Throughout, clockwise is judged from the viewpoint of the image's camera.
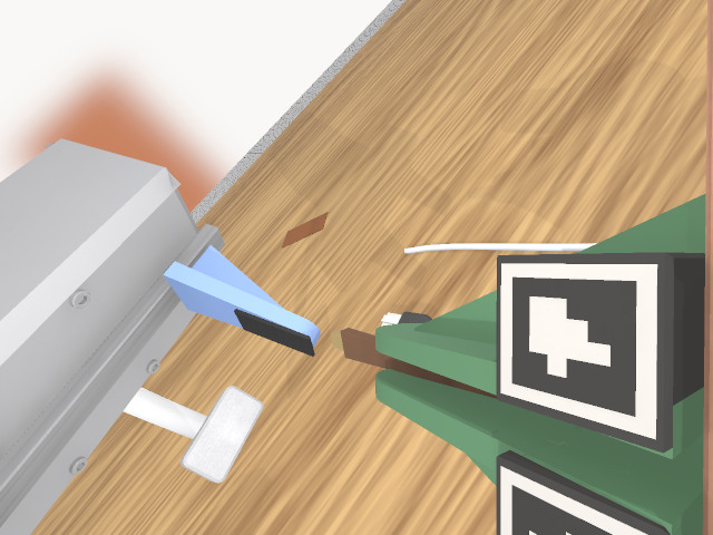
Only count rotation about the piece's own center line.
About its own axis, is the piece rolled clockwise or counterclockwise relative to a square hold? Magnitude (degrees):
Counterclockwise, 12°

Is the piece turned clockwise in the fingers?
No
